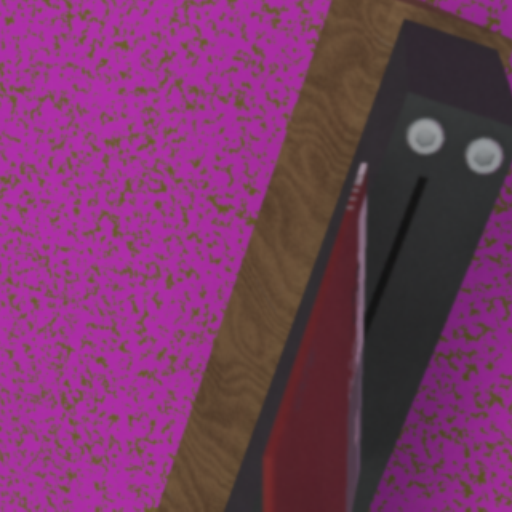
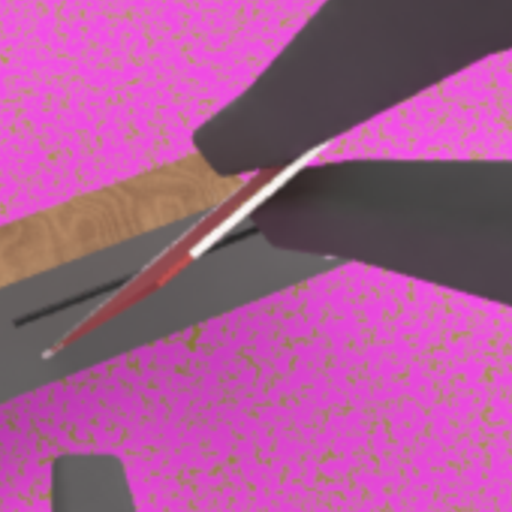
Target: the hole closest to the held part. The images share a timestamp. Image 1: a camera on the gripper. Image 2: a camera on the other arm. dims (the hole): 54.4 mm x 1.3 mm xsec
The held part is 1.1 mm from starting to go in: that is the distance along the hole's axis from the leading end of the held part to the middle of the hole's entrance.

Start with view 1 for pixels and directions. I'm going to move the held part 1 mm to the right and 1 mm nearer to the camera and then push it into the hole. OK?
No. That move goes the wrong way. Swing the held part's back end 5° to the right, pivoting on its leading end. Turn it 18° clockwise, as seen from its back end. Shift the held part 1 mm to the right and 1 mm further from the camera. Then slide it straight in.
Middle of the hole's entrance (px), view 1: [366, 325]
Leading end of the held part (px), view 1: [360, 322]
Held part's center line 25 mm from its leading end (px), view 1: [342, 397]
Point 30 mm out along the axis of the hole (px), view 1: [362, 425]
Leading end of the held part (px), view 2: [154, 262]
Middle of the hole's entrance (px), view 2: [151, 270]
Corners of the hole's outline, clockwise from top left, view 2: [18, 318], [275, 218], [277, 225], [20, 325]
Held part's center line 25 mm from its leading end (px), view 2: [189, 237]
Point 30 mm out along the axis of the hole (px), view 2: [199, 257]
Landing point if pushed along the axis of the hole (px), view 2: [152, 263]
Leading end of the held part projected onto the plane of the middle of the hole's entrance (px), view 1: [360, 318]
